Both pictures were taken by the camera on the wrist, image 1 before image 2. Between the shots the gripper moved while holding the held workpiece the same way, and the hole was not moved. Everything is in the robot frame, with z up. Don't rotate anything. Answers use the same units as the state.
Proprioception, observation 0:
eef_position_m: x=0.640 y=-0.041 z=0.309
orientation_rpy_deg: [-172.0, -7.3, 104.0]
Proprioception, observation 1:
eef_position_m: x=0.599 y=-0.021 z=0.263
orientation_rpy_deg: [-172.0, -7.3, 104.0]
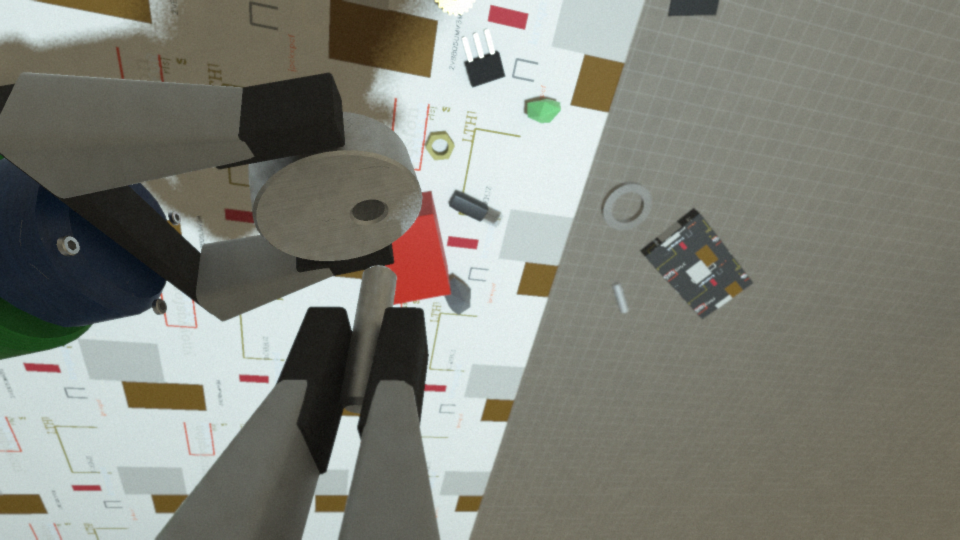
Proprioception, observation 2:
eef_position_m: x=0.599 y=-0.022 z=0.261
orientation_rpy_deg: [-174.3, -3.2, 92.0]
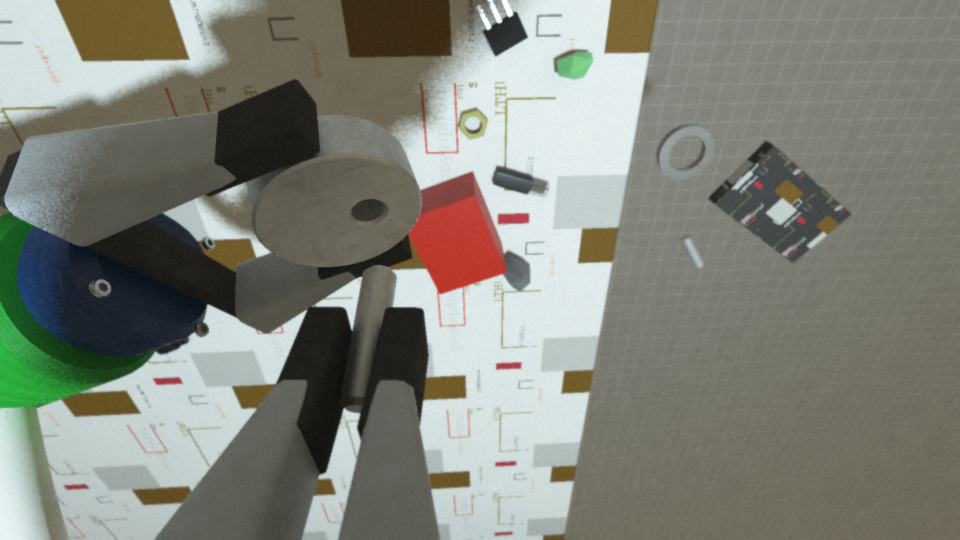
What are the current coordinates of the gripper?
x=0.599 y=-0.022 z=0.261

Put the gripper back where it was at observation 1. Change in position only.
x=0.000 y=0.001 z=0.002

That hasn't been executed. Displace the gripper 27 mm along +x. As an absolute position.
x=0.626 y=-0.022 z=0.261
